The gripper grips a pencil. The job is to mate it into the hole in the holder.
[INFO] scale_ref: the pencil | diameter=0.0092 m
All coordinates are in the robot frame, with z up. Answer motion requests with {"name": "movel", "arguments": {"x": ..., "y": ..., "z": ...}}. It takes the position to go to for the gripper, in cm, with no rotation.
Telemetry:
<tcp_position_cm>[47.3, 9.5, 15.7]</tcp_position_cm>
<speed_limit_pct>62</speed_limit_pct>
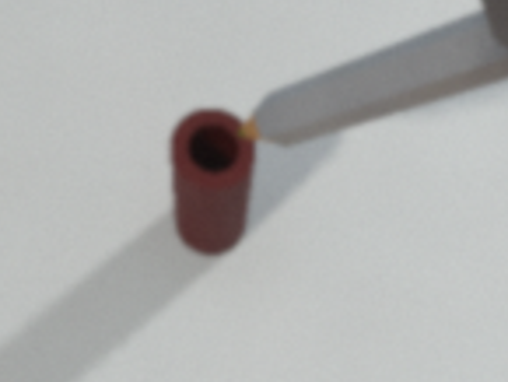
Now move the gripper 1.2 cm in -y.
{"name": "movel", "arguments": {"x": 47.3, "y": 8.3, "z": 15.7}}

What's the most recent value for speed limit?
62%
